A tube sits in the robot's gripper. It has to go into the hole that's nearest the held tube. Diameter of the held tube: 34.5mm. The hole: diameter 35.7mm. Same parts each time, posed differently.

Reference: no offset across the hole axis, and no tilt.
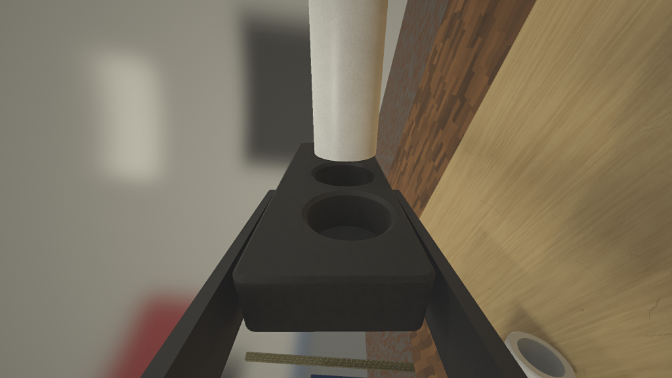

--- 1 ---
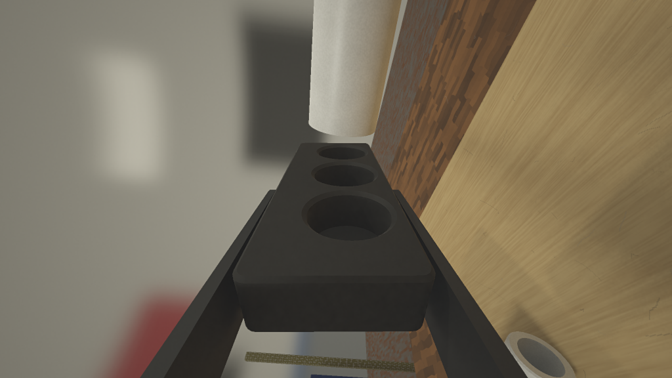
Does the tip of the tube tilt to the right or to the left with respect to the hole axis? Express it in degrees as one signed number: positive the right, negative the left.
-6
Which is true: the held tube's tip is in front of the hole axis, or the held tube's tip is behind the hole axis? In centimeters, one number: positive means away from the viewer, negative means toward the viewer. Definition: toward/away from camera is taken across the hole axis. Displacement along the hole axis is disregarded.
-0.5
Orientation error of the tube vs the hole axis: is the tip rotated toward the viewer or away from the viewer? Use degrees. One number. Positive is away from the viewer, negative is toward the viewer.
6

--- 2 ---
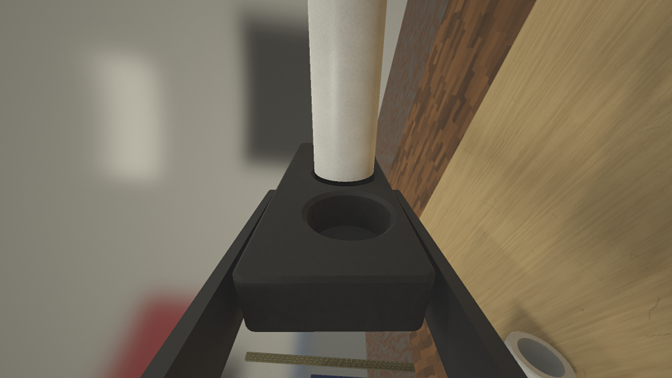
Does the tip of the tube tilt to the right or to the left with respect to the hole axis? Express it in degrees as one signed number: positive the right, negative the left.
0
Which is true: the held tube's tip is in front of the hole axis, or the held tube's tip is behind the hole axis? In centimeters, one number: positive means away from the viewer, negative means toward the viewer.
0.0
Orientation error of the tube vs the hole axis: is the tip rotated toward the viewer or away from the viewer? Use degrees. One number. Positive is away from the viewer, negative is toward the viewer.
0

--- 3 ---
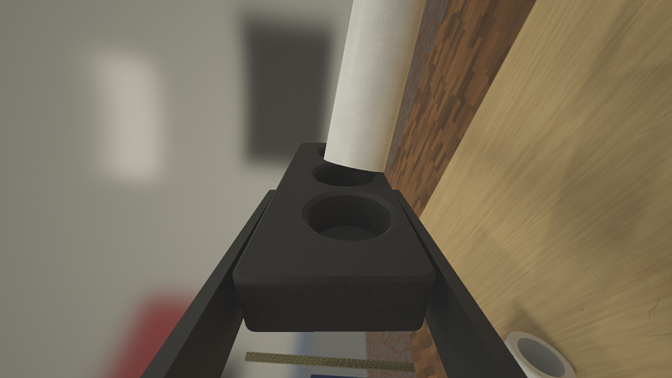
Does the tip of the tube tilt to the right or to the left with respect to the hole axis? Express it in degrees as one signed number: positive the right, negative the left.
-10
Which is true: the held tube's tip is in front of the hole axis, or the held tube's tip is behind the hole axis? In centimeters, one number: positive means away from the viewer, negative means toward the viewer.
-0.3
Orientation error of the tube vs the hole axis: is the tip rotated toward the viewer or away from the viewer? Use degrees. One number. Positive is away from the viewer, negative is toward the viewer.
-14

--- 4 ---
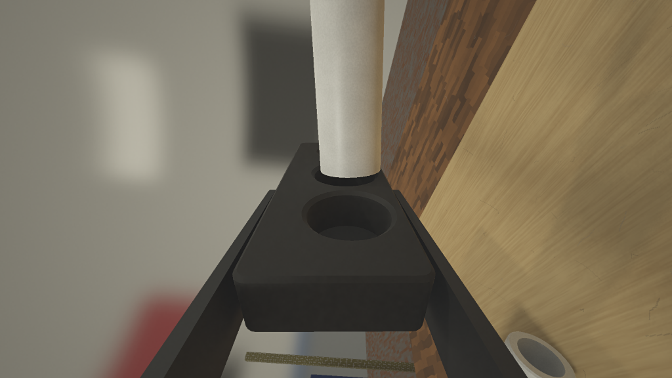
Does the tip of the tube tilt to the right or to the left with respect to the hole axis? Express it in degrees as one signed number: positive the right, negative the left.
3
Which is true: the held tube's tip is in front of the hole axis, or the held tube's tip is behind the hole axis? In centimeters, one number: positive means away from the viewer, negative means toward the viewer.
0.0
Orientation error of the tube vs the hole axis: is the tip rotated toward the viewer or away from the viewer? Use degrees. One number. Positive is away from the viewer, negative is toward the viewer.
-6

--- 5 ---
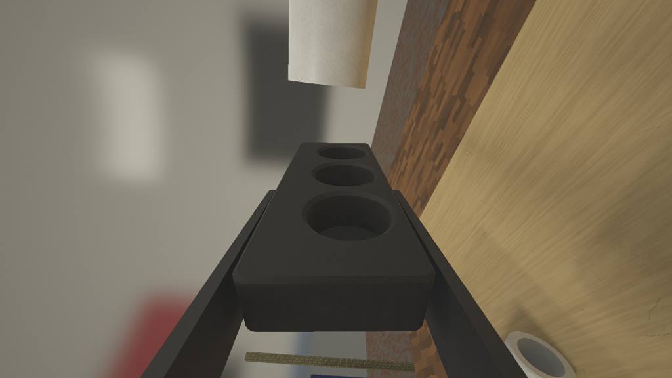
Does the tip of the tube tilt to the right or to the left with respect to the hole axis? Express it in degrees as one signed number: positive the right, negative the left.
-6
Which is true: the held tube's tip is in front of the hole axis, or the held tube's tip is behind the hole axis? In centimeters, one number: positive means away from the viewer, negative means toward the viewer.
-1.2
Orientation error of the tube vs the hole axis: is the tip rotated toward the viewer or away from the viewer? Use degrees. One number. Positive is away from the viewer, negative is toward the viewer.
0

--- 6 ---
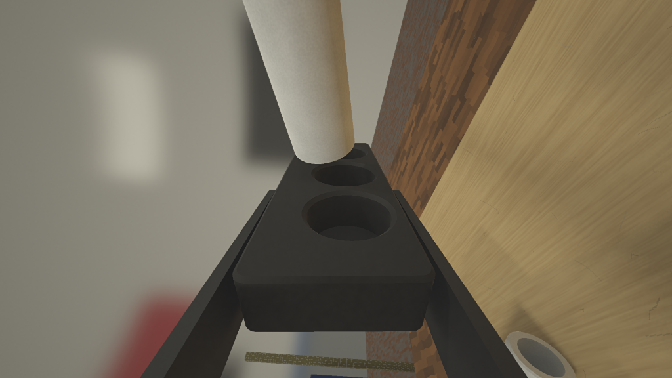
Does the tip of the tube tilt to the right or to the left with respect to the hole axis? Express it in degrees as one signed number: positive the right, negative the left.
9
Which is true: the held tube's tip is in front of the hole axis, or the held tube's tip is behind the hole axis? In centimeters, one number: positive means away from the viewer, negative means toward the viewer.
0.2
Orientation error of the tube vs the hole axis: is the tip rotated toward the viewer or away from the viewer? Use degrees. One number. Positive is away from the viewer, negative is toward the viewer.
20

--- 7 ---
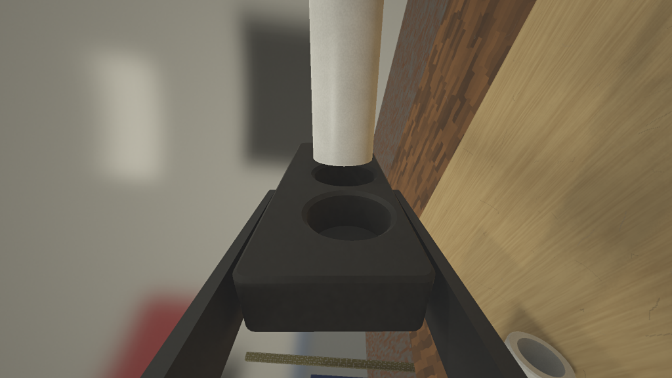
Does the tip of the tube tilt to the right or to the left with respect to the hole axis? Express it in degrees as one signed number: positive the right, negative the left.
0
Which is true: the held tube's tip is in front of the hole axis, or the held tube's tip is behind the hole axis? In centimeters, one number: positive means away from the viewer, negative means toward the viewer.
0.4
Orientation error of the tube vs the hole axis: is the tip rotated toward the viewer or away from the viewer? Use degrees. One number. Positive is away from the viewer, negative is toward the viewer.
-3
